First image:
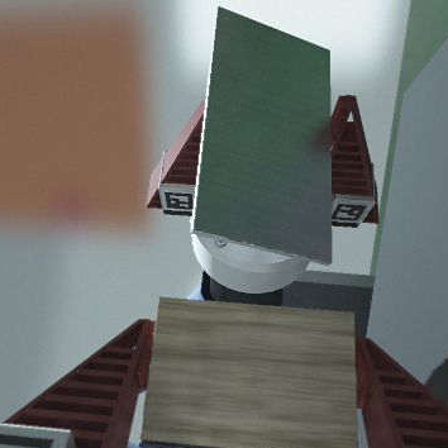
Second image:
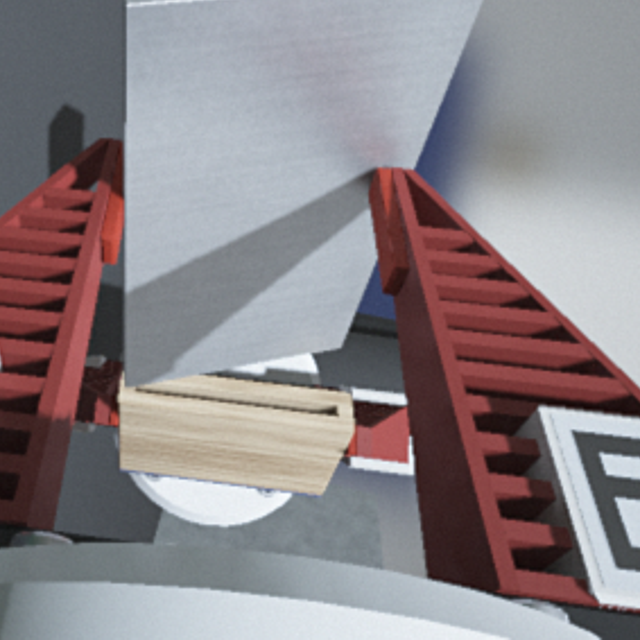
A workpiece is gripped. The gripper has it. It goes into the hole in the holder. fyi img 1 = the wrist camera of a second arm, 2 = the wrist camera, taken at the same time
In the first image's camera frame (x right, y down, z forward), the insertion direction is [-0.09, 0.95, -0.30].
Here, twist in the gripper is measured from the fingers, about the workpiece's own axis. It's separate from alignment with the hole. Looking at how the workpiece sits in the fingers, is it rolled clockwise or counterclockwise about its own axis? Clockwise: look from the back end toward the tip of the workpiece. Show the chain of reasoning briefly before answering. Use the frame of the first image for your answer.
Across its tip, its midline runs from (191, 232) to (330, 264)
Square in the fingers, that would run from (188, 243) to (341, 254)
So it's rolled about 18° counterclockwise
Answer: Counterclockwise
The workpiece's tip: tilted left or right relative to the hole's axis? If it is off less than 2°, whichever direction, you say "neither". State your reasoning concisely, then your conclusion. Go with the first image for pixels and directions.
Tip at (264, 249)
50 mm back along its center line: (270, 116)
If it were straight, that would be at (270, 116)
The difference has a component of 0.0 px left
At about 3.0 px/mm, that's 0.0 / 3.0 = 0.0 mm
Its back end leans asin(0.0 / 50) = 0° that way
Answer: neither
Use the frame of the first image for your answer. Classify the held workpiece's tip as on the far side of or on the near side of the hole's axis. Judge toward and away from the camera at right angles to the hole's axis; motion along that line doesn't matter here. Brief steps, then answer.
The first image: tip at (264, 249), hole at (253, 309)
The second image: tip at (234, 363), hole at (235, 398)
Let g be the gap along the axis, d the offset away from the first image's camera, and s the offset to the right in the first image
s ≈ 2.1 mm
In the first image it looks 18.2 mm out along the axis: 0.95 g - 0.32 d = 18.2
In the second image it looks 6.3 mm out along the axis: 0.45 g - 0.89 d - 0.08 s = 6.3
Solving: g = 20.1 mm, d = 2.9 mm
Answer: Far side
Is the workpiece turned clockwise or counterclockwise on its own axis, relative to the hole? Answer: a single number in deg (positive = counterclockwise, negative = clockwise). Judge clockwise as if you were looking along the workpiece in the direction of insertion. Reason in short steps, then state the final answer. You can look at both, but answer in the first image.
Across its tip, its midline runs from (191, 232) to (330, 264)
Matched to the hole, that would run from (188, 243) to (341, 254)
So it's rolled about 18° counterclockwise
Answer: 18
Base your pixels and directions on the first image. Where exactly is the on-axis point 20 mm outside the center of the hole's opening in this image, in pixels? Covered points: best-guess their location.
(257, 245)
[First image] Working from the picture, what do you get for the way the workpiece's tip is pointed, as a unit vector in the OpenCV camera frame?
[-0.09, 0.95, -0.30]
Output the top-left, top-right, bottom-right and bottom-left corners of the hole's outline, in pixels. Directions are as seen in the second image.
(135, 380), (337, 405), (338, 417), (133, 391)
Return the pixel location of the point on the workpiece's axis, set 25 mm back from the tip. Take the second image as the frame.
(249, 293)
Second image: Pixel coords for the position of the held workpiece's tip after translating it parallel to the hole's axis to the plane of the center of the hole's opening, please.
(224, 408)
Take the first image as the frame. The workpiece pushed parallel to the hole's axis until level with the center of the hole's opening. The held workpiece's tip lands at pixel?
(261, 313)
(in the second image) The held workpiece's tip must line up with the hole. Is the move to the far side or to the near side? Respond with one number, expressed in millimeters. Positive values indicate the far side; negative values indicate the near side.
2.9
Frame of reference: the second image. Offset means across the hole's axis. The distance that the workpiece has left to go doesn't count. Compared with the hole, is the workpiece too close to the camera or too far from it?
Too close
